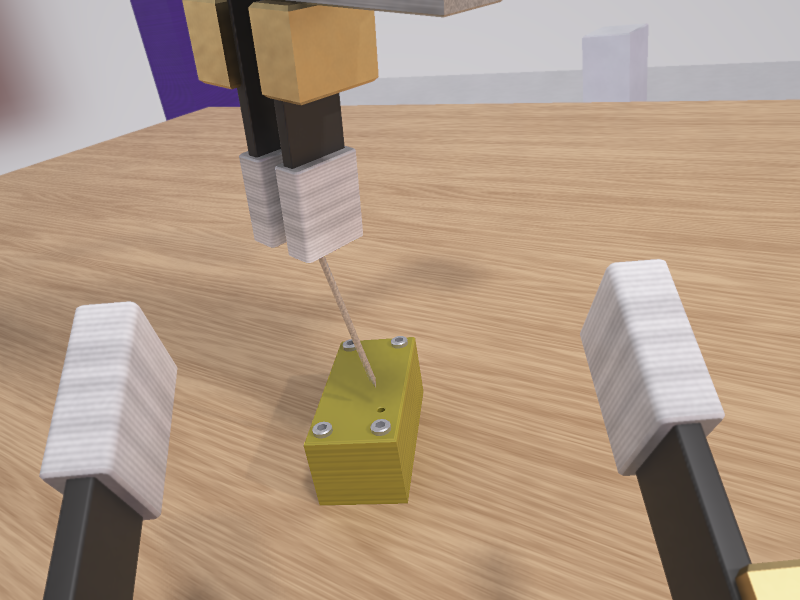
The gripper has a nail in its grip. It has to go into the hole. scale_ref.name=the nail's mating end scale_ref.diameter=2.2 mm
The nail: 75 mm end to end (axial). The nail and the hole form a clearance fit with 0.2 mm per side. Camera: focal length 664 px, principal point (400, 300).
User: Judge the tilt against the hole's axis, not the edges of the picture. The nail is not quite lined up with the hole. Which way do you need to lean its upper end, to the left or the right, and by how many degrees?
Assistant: To the right, 10°
